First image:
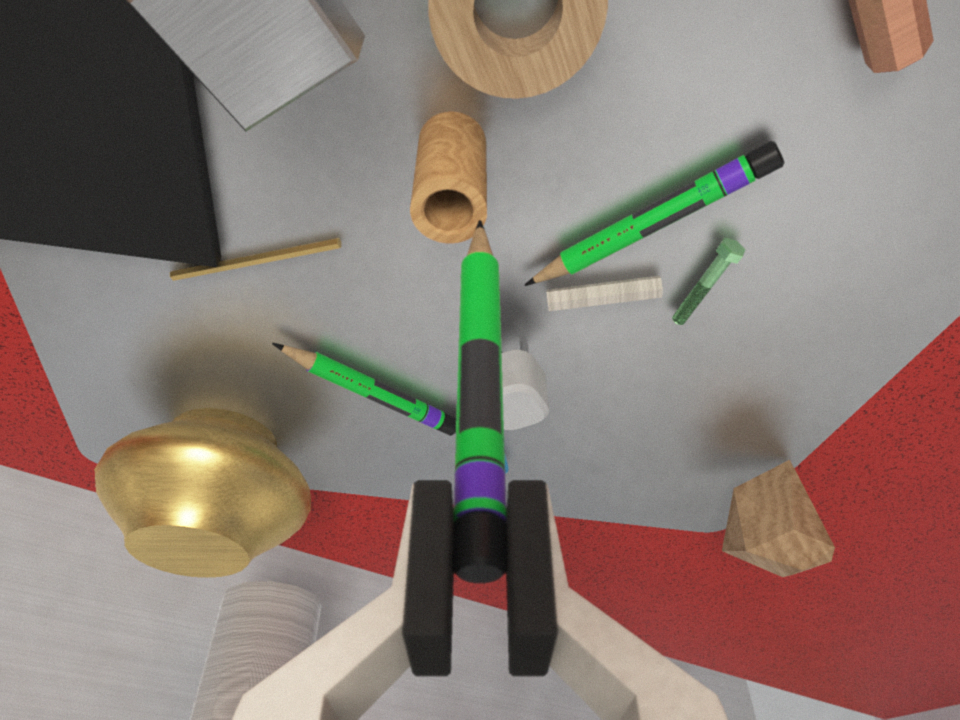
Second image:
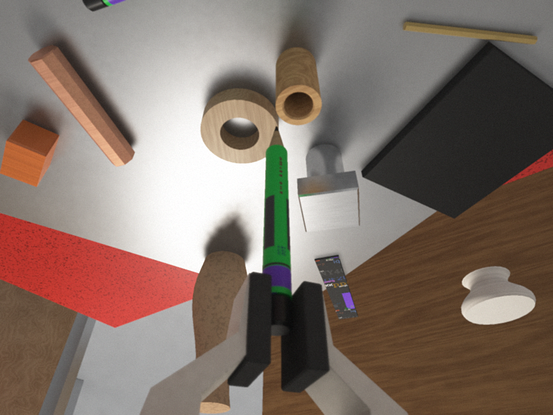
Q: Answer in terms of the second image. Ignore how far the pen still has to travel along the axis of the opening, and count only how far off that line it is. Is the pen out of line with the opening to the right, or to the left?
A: left
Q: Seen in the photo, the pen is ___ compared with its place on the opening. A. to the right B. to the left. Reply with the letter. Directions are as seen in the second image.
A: B
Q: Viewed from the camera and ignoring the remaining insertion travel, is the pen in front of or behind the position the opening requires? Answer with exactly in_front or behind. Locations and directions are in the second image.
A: behind
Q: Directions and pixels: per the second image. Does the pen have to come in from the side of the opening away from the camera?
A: Yes
